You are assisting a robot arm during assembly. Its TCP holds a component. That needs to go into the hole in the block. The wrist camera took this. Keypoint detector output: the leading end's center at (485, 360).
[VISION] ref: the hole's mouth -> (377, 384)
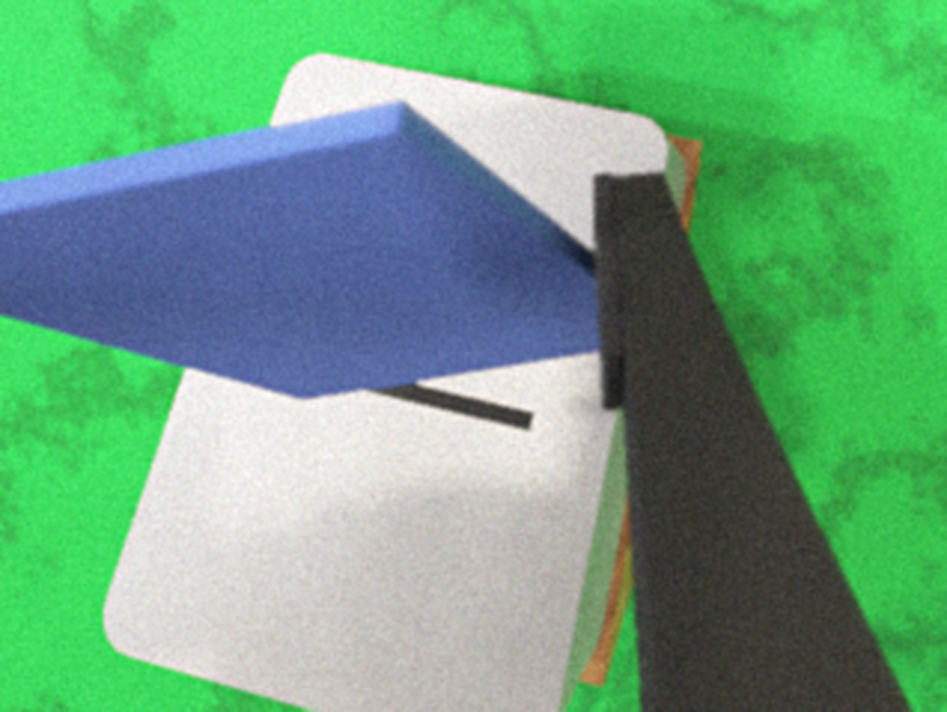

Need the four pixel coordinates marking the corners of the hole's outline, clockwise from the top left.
(232, 339), (535, 411), (530, 432), (226, 358)

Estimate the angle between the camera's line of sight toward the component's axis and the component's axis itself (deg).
27 degrees

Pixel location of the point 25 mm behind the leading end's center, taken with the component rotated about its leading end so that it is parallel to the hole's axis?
(427, 378)

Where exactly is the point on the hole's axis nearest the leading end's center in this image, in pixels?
(280, 411)

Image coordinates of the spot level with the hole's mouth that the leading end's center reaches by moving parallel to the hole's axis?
(542, 343)

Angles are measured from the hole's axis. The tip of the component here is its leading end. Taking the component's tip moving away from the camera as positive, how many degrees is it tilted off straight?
-7°

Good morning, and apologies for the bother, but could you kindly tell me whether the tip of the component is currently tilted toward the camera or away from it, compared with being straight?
Toward

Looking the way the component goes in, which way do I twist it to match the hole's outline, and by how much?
Clockwise, 19°

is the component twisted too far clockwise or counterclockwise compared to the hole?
counterclockwise

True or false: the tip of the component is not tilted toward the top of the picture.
True

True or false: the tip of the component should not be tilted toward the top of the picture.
False

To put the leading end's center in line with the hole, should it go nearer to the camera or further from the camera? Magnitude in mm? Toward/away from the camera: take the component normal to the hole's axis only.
Further, 28 mm

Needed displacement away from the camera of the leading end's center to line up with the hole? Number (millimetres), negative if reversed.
+28
